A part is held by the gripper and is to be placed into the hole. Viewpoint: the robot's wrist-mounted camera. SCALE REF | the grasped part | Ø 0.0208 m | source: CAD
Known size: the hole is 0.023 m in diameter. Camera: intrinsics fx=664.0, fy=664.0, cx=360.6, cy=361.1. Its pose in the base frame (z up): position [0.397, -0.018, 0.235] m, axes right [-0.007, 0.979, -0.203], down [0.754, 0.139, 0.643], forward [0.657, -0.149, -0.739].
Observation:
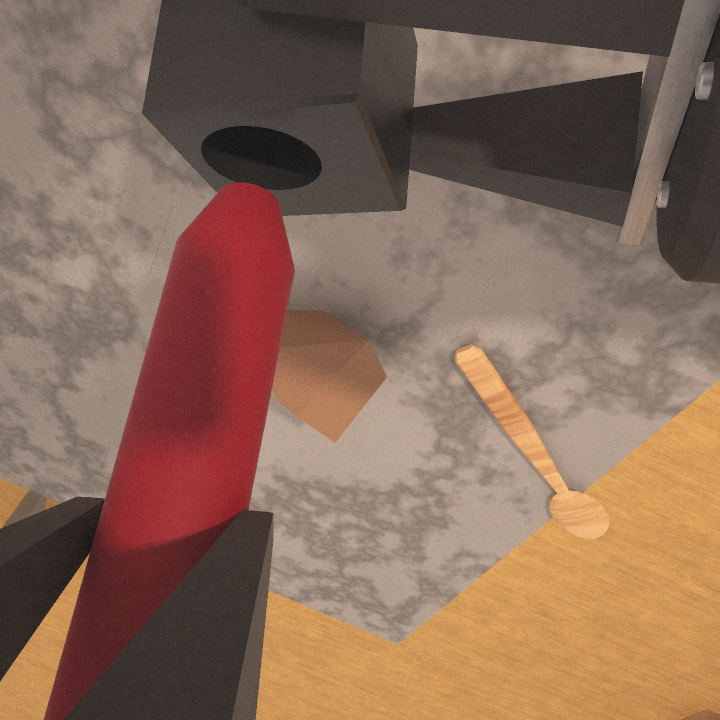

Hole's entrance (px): (262, 160)
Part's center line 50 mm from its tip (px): (186, 471)
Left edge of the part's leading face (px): (219, 194)
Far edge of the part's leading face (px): (247, 218)
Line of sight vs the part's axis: 56°
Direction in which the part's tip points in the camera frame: [0.13, -0.92, 0.38]
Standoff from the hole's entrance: 10.9 mm
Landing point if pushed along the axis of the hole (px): (256, 148)
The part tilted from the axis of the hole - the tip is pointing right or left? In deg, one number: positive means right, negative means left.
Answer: 5
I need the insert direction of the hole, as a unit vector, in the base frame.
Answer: [-0.58, -0.09, -0.81]
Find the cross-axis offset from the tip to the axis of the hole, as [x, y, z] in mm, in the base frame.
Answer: [3.5, -0.1, -2.5]
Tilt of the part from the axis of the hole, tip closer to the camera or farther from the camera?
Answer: Farther
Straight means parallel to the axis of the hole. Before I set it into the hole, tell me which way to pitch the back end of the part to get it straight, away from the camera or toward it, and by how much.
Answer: Away from the camera by 8°
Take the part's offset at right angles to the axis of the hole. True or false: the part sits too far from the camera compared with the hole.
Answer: False
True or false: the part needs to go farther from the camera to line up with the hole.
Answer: True
